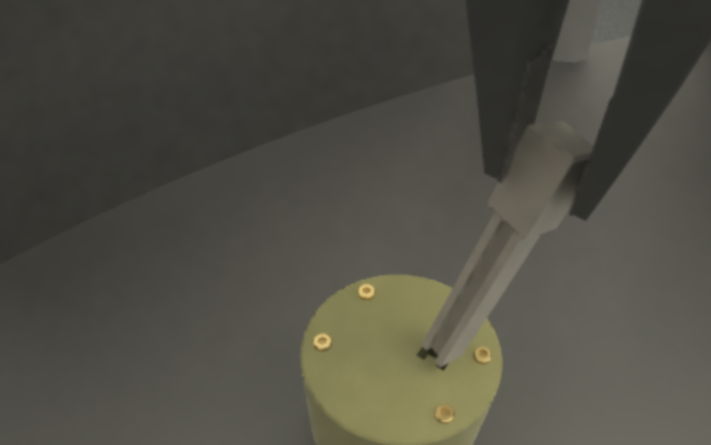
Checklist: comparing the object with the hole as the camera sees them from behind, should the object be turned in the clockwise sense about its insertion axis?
No
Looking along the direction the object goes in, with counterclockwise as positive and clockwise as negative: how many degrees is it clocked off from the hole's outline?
-20°
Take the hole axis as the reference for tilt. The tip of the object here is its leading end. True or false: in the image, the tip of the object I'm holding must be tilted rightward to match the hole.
True
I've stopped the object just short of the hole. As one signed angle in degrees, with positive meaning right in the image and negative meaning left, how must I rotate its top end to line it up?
-12°
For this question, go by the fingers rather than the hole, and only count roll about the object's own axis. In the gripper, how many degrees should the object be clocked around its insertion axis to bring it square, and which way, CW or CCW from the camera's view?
19° CCW
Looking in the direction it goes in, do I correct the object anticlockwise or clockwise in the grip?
anticlockwise
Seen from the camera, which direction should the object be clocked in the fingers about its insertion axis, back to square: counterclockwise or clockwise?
counterclockwise
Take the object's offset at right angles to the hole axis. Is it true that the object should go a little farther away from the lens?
Yes
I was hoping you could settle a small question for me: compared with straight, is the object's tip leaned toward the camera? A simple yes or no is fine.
Yes
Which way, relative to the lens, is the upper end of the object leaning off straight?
Away from the lens
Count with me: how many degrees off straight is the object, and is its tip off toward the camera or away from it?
7 degrees, toward the camera.
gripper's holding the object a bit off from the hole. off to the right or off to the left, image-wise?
to the right
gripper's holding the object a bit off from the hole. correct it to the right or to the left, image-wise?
to the left
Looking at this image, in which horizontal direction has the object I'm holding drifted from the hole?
To the right.
